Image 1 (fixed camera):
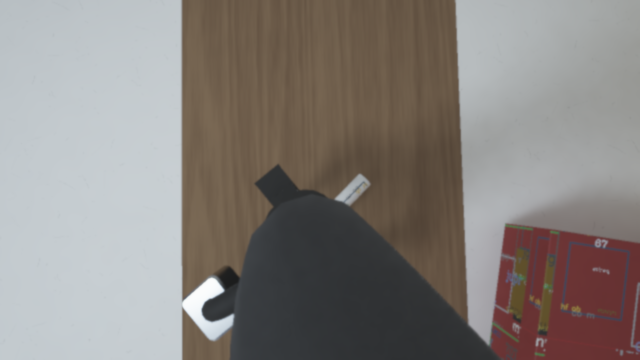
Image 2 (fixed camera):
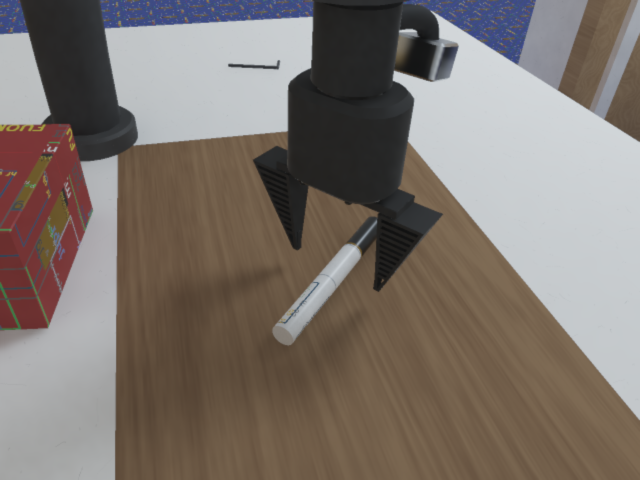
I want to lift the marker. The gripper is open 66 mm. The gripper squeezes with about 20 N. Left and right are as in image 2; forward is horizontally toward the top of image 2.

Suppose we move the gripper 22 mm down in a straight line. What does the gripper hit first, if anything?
The table
